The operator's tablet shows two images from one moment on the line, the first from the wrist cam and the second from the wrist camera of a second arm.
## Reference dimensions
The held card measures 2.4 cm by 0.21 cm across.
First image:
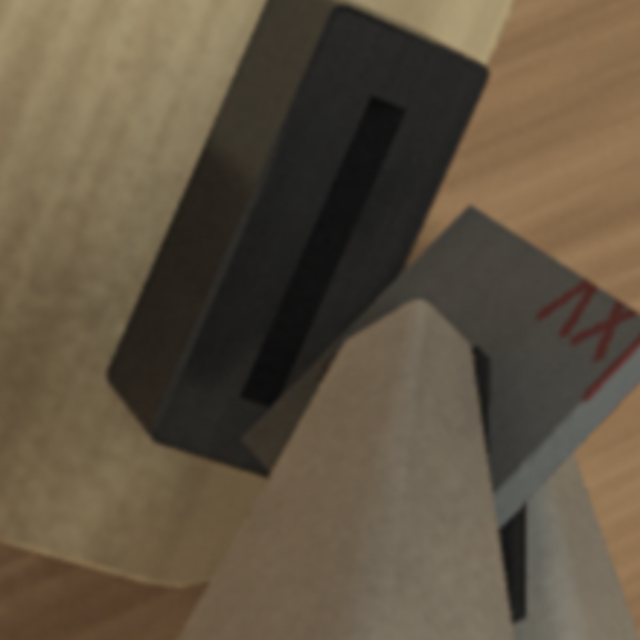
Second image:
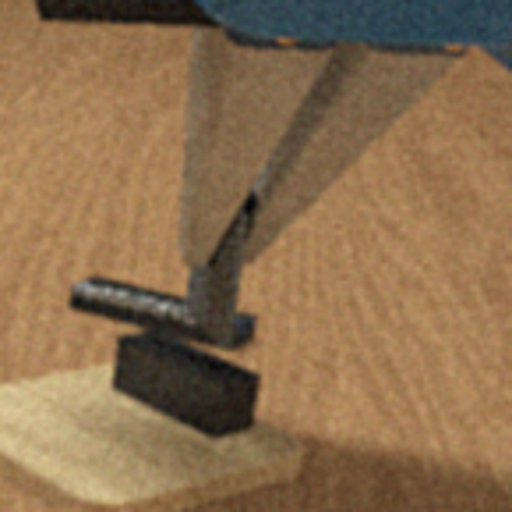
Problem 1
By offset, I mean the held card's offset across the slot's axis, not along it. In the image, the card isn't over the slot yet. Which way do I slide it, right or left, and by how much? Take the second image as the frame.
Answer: Left, 4 mm
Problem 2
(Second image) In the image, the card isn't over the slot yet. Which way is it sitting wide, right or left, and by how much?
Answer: Right, 4 mm
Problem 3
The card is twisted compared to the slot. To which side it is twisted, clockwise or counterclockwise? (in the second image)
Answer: Clockwise
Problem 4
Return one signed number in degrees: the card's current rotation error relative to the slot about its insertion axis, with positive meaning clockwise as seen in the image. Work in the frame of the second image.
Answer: 23
